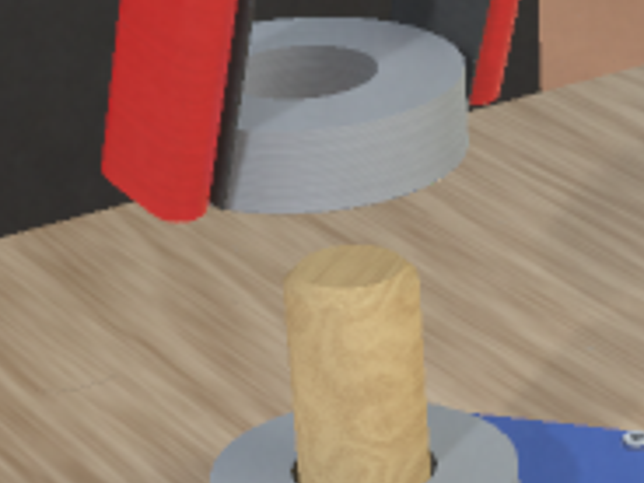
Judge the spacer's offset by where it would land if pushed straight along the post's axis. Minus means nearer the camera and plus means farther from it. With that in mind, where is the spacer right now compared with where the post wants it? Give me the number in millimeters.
+3 mm
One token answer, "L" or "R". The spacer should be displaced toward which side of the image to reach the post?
R
